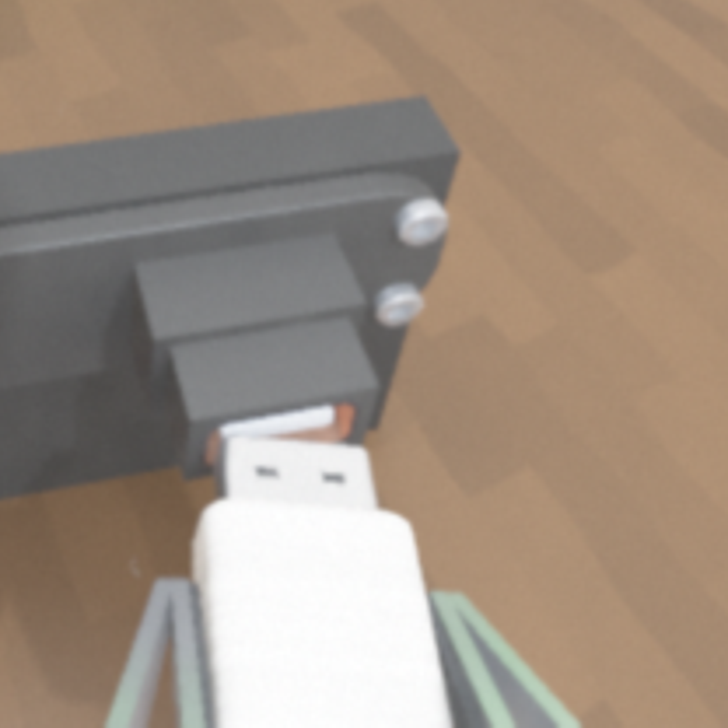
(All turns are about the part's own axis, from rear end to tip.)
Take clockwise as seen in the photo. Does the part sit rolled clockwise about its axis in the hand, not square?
Yes
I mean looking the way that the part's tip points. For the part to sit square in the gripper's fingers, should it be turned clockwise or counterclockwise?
Counterclockwise
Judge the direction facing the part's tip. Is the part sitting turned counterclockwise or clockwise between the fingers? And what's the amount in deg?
5 degrees counterclockwise
